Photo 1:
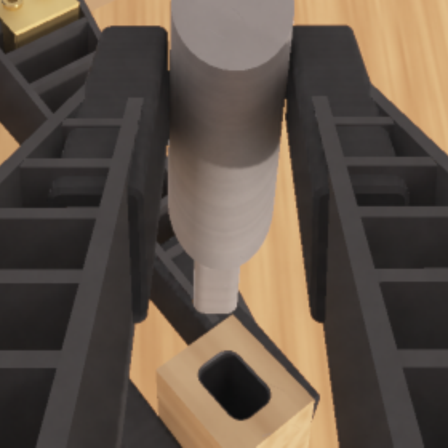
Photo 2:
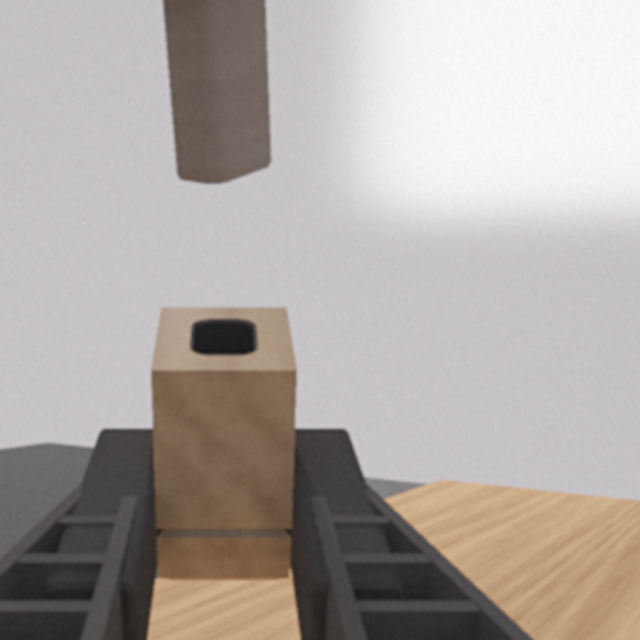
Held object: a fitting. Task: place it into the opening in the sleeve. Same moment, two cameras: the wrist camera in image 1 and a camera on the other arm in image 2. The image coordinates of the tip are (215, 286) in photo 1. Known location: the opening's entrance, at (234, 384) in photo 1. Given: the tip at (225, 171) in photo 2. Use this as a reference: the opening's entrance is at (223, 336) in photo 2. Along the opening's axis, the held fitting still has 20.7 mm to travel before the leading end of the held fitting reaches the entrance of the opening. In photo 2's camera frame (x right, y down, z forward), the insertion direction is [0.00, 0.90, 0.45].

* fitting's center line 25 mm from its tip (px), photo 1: (222, 166)
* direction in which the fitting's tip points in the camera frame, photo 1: [-0.04, 0.81, 0.59]
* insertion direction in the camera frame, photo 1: [-0.01, 0.78, 0.63]
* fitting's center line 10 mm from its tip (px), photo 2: (219, 72)
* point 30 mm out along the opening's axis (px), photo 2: (223, 73)
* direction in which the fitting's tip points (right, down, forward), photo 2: [0.06, 0.88, 0.46]
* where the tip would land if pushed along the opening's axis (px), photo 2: (224, 352)
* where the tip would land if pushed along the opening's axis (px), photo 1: (214, 363)
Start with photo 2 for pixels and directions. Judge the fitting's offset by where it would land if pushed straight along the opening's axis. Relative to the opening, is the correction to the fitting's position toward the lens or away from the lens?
Away from the lens
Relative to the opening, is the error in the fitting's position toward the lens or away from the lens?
Toward the lens
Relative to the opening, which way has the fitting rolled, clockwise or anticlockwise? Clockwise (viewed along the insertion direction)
clockwise
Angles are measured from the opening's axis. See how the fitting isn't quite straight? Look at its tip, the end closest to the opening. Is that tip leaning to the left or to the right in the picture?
Right
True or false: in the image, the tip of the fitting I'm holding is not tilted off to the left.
True
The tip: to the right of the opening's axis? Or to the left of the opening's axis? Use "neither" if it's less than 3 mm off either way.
neither
